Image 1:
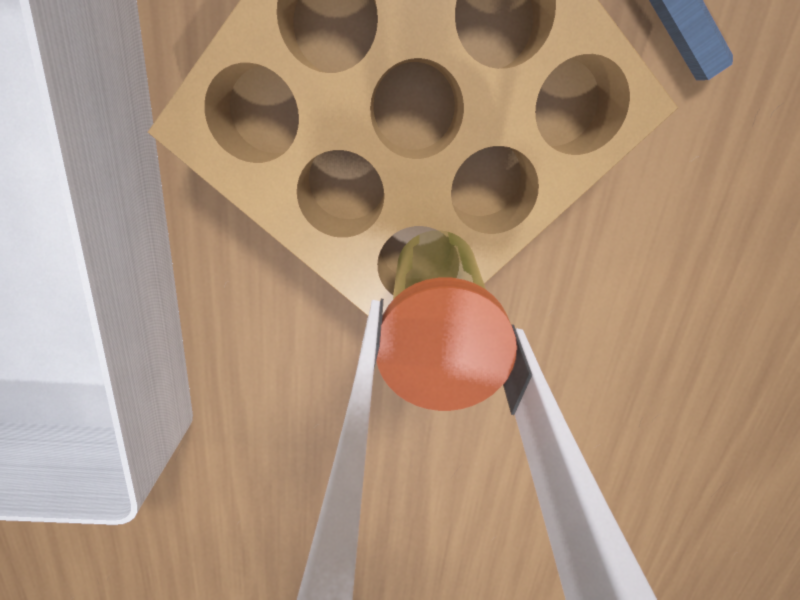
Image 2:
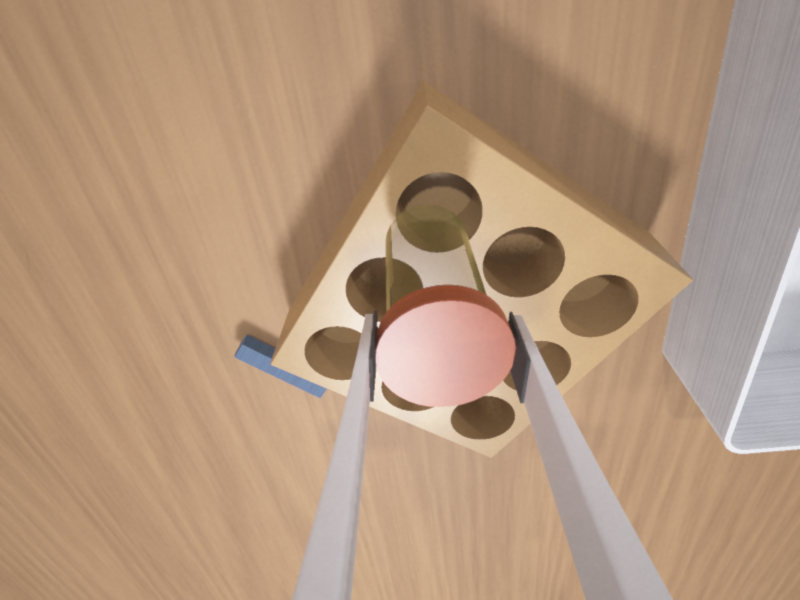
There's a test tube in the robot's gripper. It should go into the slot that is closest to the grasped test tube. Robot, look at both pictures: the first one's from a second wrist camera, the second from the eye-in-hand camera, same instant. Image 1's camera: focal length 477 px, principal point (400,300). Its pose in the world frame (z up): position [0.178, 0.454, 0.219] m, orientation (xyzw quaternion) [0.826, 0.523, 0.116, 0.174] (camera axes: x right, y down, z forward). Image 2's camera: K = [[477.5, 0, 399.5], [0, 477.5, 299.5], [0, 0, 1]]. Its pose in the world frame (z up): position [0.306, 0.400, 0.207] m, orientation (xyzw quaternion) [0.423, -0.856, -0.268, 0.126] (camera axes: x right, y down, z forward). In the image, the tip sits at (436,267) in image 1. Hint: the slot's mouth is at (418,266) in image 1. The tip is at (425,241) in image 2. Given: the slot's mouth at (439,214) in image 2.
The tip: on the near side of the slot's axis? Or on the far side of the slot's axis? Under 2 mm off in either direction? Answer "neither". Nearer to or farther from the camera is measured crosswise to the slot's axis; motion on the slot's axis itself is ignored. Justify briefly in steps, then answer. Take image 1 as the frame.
Image 1: tip at (436,267), slot at (418,266)
Image 2: tip at (425,241), slot at (439,214)
Let g be the gap along the axis, d the offset away from image 1's camera, and s the offset to the right in image 1
s ≈ 6.6 mm
In image 1 it looks 1.5 mm out along the axis: 0.35 g + 0.94 d - 0.05 s = 1.5
In image 2 it looks 8.7 mm out along the axis: 0.42 g - 0.88 d + 0.21 s = 8.7
Solving: g = 12.1 mm, d = -2.5 mm
Answer: near side
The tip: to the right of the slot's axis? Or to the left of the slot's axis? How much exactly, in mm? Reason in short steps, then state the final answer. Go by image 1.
Tip at (436,267), slot at (418,266)
Gap along the axis ≈ 12.1 mm
Pushed straight in, it lands at (433,257)
Its miss has a component of 17.0 px right
Scale that way ≈ 2.57 px/mm
Offset = 17.0 / 2.57 = 6.6 mm
Answer: right, 6.6 mm
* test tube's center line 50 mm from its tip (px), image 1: (442,330)
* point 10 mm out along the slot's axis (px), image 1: (419,275)
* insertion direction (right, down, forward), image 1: [-0.01, -0.41, 0.91]
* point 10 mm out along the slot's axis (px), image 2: (440,226)
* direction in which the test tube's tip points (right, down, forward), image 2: [-0.03, -0.57, 0.82]
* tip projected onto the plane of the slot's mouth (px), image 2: (424,226)
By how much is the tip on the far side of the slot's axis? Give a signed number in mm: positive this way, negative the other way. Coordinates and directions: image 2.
4.2
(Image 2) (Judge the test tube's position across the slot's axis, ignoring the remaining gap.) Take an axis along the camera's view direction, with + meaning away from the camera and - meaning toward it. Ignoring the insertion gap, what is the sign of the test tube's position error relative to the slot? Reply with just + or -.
+
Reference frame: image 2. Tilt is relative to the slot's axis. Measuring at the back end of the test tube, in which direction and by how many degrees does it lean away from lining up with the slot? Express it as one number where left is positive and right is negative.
-3°
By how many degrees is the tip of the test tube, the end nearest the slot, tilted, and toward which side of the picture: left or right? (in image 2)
3° to the left
